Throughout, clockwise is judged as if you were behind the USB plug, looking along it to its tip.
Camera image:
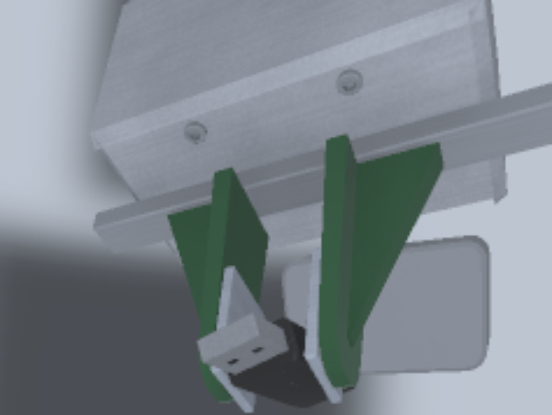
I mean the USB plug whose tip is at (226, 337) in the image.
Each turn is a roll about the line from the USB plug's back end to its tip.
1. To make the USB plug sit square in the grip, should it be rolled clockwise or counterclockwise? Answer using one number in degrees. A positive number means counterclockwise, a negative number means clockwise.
14

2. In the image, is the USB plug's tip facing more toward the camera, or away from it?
Toward
